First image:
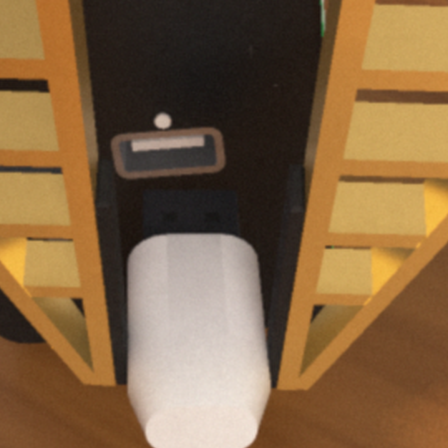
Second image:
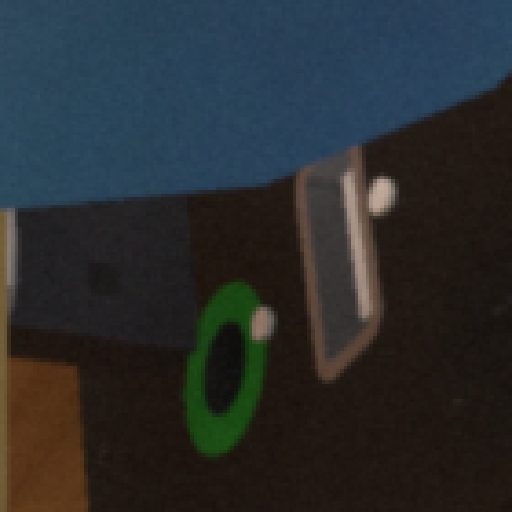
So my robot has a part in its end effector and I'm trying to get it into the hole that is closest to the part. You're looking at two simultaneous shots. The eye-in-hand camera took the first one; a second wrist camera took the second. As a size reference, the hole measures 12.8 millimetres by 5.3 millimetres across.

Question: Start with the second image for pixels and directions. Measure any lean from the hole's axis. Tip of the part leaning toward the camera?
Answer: No
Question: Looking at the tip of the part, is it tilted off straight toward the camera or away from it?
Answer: Away
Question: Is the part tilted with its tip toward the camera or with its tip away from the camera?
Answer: It's tilted 3° with its tip away from the camera.
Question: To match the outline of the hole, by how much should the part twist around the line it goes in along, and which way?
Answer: Anticlockwise, 7°.
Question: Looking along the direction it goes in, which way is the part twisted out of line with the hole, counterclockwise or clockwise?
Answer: It's twisted 7° clockwise out of line.
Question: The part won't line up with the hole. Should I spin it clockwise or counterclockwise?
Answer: Spin it 7° counterclockwise.
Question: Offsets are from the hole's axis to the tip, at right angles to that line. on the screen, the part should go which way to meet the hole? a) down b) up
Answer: b
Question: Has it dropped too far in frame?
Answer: Yes
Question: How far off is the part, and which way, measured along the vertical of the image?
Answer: 2.5 mm toward the bottom
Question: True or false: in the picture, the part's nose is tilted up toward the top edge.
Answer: True
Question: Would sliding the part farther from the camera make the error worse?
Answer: No
